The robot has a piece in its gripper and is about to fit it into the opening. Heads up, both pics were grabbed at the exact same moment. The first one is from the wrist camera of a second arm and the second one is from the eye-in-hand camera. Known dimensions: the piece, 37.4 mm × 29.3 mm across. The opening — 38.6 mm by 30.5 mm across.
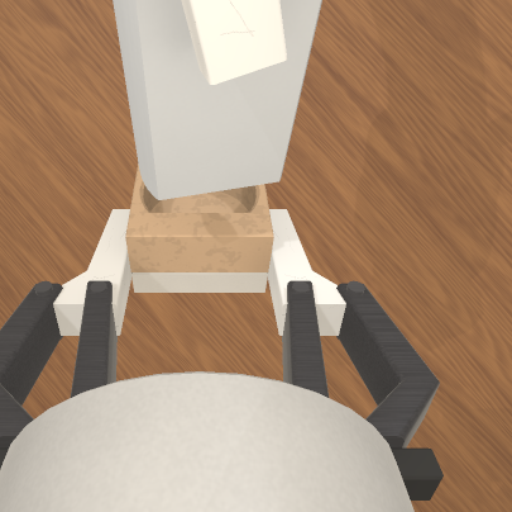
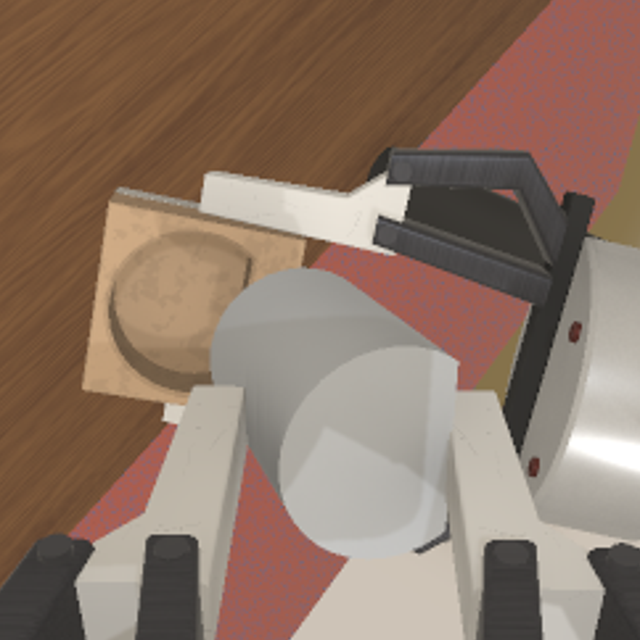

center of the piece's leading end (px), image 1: (210, 159)
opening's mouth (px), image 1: (199, 188)
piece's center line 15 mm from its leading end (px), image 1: (212, 115)
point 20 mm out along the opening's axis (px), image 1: (199, 138)
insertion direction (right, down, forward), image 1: [0.00, 0.74, 0.67]
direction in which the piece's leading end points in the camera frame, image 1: [0.00, 0.60, 0.80]
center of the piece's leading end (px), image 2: (298, 354)
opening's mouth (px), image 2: (193, 316)
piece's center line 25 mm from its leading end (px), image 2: (336, 396)
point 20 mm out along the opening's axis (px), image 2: (192, 339)
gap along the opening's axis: 28 mm
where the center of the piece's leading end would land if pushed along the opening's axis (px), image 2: (286, 320)
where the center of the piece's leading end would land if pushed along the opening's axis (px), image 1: (209, 234)
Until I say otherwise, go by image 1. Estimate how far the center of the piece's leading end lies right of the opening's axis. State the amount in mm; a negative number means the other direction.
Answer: 3
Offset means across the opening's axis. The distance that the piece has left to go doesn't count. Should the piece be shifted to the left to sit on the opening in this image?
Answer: Yes
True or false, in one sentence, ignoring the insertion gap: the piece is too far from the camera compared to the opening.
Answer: False, it is not too far from the camera.
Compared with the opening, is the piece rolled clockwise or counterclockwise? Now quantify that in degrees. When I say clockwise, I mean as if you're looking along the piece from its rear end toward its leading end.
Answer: 11° counterclockwise
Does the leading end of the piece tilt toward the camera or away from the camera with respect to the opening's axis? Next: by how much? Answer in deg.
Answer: 11° away
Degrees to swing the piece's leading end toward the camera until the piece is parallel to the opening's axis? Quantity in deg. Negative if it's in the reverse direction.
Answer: 11
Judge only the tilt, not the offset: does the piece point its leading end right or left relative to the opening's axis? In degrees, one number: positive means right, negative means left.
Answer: 0
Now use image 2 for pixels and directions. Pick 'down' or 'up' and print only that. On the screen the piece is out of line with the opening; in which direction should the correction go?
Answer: up
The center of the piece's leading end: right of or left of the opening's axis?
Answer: right
